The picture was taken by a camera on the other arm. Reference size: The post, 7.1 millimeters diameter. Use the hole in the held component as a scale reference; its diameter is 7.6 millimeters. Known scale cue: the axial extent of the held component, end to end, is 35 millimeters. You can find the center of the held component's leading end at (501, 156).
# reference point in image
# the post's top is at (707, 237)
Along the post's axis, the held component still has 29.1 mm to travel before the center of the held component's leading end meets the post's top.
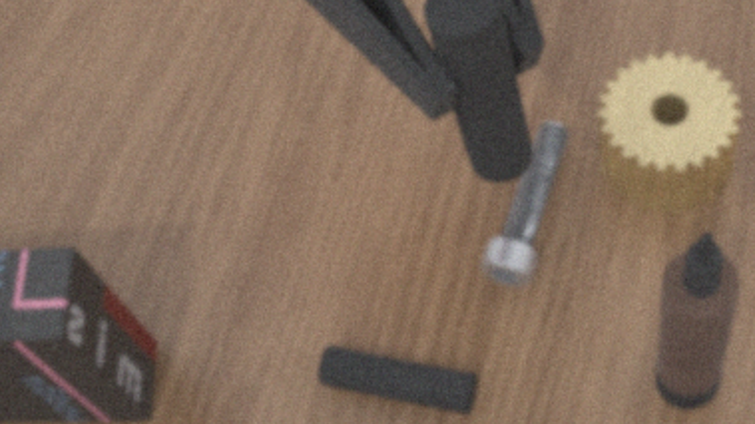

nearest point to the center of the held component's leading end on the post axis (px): (719, 145)

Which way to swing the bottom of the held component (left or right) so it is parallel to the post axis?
left

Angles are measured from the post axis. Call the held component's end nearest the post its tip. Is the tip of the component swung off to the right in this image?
Yes.
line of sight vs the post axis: 28°
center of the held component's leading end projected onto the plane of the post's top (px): (518, 246)
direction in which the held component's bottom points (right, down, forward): [0.06, 0.60, 0.80]

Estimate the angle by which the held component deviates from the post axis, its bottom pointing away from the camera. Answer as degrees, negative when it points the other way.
0

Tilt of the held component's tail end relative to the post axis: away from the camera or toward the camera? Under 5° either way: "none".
none
